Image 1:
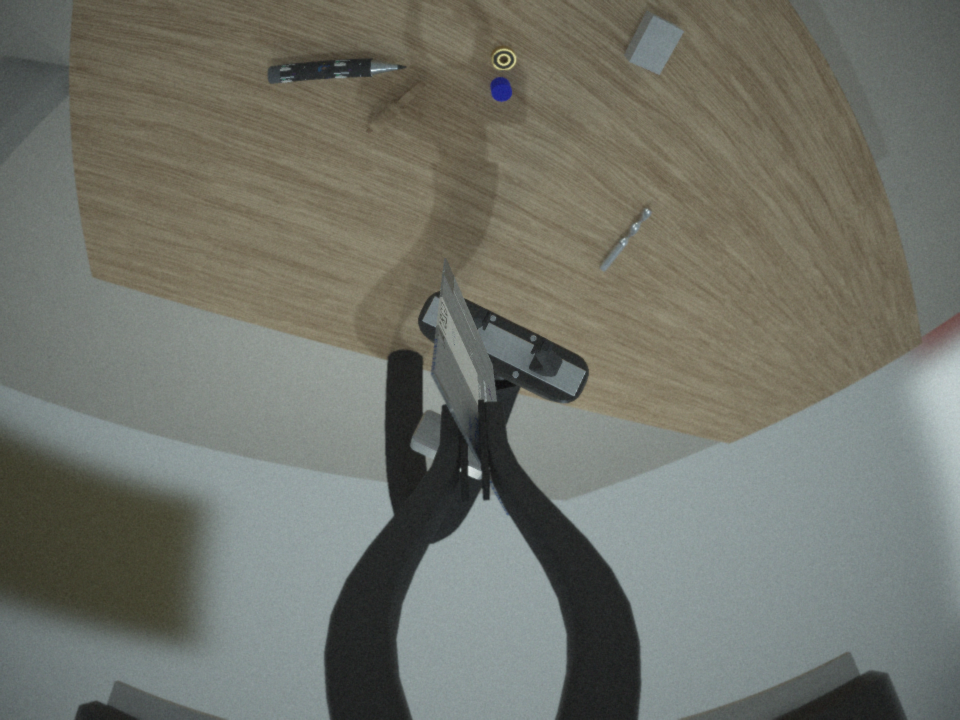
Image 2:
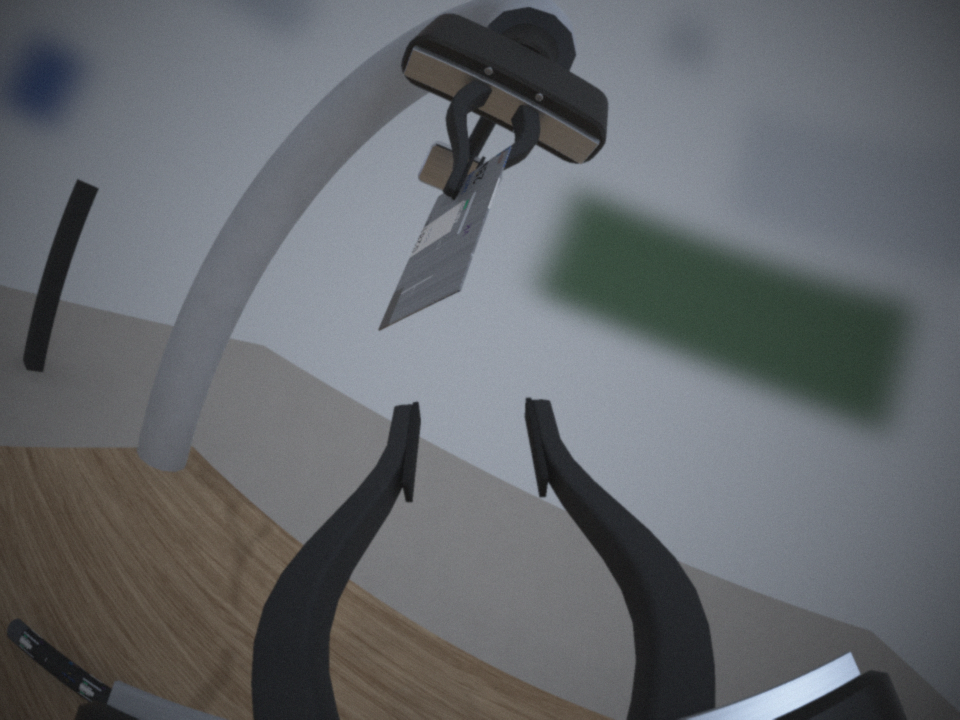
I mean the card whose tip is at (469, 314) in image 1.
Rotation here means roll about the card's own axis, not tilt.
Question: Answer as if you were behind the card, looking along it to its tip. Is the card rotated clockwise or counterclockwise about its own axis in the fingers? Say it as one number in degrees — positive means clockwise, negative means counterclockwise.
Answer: -20
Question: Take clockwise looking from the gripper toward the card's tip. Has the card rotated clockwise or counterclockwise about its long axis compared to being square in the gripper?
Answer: counterclockwise
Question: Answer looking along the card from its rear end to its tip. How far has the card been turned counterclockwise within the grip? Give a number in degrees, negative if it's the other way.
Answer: 20
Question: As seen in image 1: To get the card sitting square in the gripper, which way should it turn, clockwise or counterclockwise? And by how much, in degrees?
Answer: clockwise, 20°
